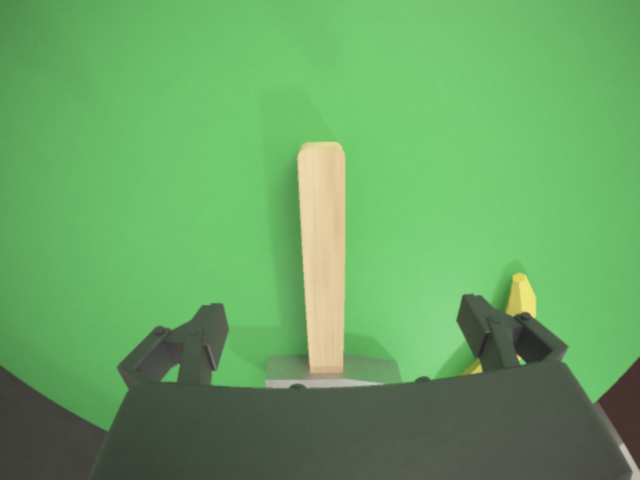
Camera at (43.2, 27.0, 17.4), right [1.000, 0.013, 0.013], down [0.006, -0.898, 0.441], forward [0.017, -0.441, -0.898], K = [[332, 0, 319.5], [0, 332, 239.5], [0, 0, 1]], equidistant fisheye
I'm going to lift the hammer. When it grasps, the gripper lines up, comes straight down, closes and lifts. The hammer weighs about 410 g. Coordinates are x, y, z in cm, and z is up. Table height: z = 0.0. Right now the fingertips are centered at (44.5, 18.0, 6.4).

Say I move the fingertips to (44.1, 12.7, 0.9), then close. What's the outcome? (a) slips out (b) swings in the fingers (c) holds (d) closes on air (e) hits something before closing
c

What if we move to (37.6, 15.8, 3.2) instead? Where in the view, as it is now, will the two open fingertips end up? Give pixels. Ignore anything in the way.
(135, 305) and (305, 307)

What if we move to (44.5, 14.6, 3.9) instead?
(245, 336) and (429, 329)
